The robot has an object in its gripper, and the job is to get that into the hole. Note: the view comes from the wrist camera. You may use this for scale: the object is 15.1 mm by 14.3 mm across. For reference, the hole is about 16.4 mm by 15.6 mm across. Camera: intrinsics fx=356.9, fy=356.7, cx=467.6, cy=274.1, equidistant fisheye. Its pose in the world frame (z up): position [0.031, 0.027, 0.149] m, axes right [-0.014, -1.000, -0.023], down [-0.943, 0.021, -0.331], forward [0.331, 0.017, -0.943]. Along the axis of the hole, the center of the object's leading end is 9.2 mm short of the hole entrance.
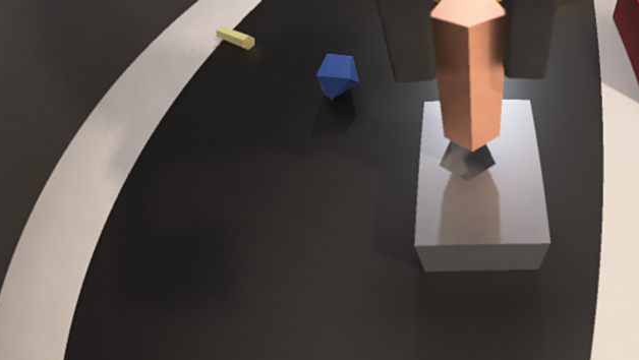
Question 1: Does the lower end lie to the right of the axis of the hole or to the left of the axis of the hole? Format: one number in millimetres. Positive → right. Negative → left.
1.4

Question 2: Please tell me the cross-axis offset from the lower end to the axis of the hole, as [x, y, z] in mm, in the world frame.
[-2.6, 1.4, 0.0]

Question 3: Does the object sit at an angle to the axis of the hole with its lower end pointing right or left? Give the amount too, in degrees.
0 degrees

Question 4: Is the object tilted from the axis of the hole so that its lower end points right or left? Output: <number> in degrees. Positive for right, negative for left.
0

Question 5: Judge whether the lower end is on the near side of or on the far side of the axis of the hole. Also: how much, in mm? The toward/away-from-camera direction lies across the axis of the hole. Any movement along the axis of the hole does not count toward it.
far side, 2.6 mm

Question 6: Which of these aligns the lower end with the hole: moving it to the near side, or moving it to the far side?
near side

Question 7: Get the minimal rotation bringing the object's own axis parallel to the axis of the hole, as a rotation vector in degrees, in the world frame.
[0, 0, 0]

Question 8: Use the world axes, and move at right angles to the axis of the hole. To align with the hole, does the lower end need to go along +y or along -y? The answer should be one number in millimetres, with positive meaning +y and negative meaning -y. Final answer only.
1.4

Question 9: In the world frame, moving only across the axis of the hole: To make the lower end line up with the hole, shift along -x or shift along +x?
-x
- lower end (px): x=471, y=129
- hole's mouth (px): x=467, y=157
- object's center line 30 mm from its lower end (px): x=469, y=39
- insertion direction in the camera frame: [0.02, 0.33, 0.94]
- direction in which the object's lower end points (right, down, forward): [0.03, 0.33, 0.94]
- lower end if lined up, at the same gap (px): x=466, y=136
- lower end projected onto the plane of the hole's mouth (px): x=472, y=150
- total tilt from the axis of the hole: 0 degrees
